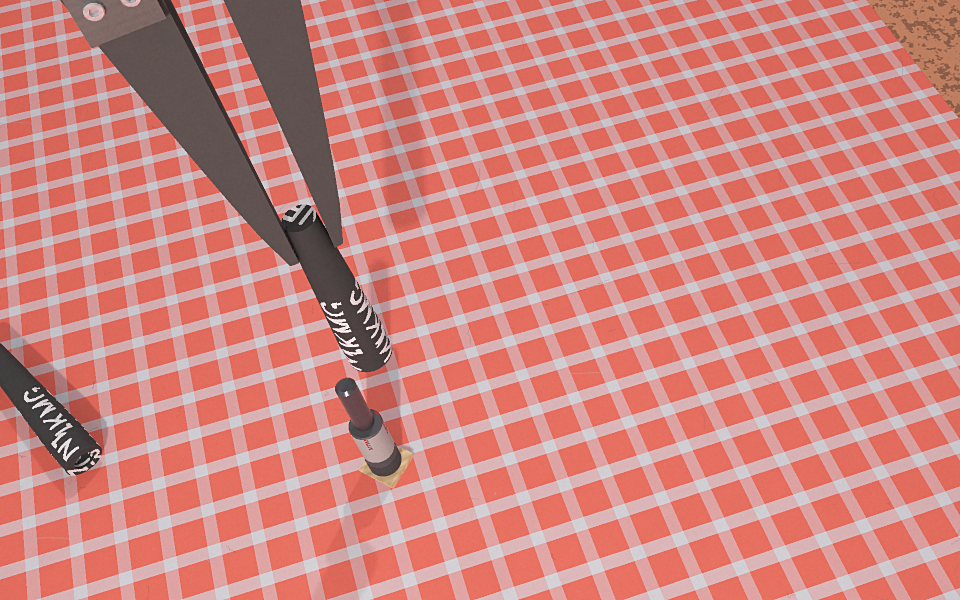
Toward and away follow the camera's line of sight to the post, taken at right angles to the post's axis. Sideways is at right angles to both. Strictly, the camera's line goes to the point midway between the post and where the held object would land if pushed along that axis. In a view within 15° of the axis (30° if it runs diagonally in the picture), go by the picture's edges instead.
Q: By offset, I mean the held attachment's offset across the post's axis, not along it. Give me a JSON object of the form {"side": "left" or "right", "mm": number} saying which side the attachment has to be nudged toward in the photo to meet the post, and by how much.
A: {"side": "left", "mm": 13.4}
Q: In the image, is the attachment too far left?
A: No
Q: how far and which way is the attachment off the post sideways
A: 13.4 mm right
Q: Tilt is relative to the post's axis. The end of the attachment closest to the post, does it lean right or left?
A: It leans right.
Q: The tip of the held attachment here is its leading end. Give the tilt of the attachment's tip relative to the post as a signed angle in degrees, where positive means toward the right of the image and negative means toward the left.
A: +1.7°
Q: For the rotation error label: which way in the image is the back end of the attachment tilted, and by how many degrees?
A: Left, 1.7°
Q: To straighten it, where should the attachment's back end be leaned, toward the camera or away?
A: It should be leaned toward the camera.
